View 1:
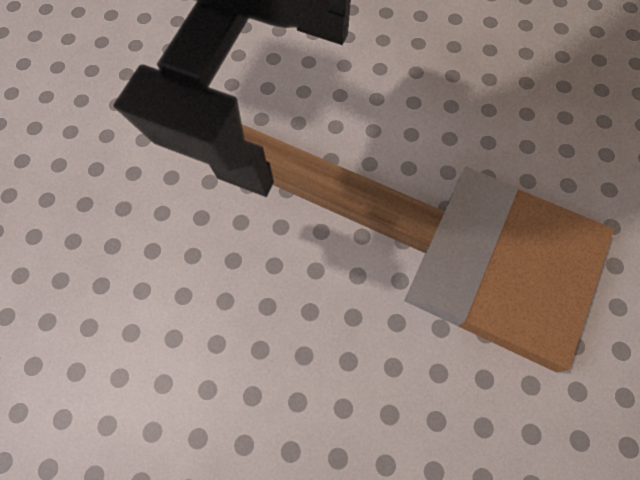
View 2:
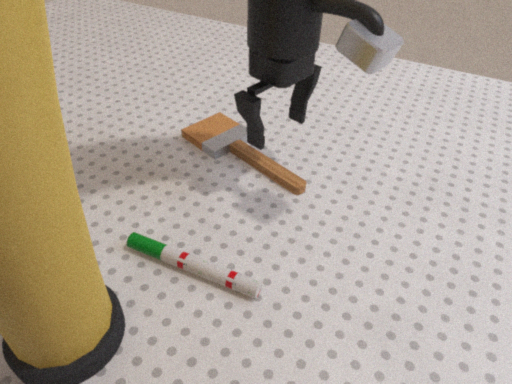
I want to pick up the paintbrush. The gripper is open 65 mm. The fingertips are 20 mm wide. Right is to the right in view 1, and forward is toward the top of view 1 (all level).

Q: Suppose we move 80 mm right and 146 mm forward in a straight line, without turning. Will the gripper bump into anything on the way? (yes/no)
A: no
